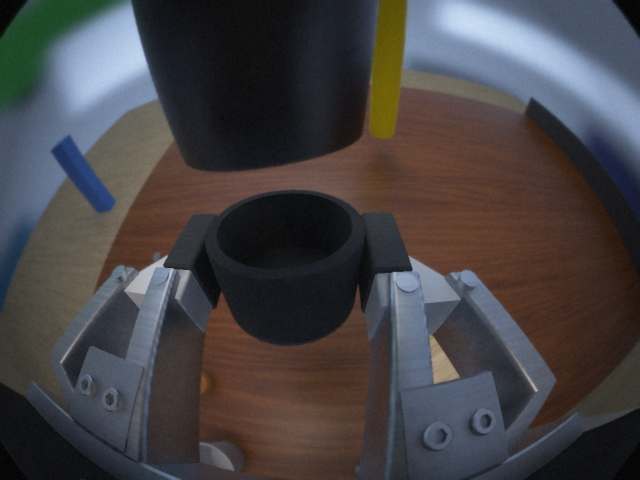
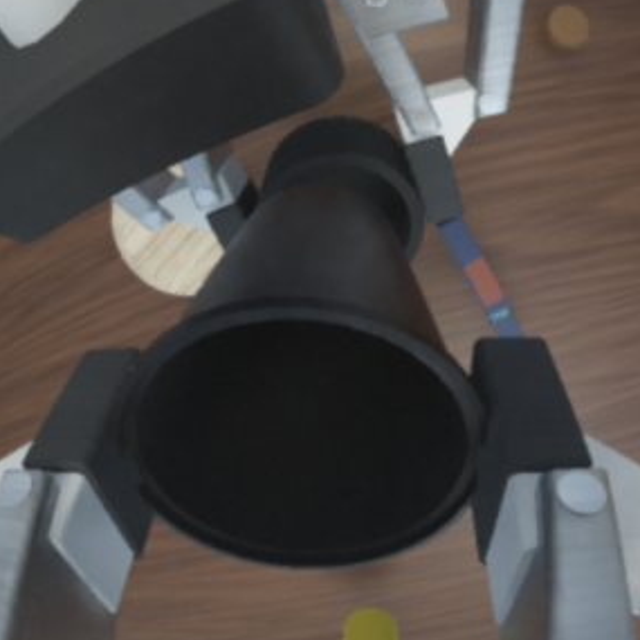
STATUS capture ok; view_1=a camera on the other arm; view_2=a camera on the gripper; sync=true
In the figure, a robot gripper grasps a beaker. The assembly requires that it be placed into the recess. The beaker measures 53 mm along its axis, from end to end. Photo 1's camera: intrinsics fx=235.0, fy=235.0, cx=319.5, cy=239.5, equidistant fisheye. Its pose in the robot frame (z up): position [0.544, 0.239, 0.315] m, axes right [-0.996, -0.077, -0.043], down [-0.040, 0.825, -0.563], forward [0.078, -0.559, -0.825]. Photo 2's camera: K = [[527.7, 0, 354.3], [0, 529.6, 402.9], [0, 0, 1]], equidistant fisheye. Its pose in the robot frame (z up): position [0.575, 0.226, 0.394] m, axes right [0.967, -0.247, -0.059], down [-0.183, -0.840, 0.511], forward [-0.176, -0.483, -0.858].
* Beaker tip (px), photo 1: x=271, y=131
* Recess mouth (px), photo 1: x=283, y=221
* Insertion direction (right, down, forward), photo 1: [0.00, 0.81, 0.59]
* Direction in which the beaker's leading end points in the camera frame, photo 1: [0.04, 0.73, 0.69]
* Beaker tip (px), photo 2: x=318, y=260
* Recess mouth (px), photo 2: x=338, y=229
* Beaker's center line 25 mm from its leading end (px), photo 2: x=310, y=334
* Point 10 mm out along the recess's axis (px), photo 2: x=338, y=253
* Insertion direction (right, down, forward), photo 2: [-0.01, -0.77, 0.64]
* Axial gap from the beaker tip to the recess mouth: 24.0 mm
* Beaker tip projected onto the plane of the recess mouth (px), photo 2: x=322, y=201
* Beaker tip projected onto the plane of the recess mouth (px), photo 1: x=281, y=242
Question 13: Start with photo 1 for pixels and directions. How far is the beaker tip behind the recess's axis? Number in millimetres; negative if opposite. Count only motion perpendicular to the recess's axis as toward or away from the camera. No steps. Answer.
-8.5
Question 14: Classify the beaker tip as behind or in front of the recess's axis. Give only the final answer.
In front
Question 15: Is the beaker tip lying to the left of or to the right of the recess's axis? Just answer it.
Left
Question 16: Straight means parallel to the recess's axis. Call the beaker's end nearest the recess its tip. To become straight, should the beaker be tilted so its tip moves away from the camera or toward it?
It should be tilted so its tip moves toward the camera.
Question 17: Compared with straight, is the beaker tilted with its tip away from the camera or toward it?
It's tilted with its tip away from the camera.
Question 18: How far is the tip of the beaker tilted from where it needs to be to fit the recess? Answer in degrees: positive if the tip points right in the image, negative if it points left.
+4°
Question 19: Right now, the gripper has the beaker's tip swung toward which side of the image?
Right
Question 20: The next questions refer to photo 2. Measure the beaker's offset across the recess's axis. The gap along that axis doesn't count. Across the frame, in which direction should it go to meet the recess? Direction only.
right
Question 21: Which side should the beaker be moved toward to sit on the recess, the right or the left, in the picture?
right
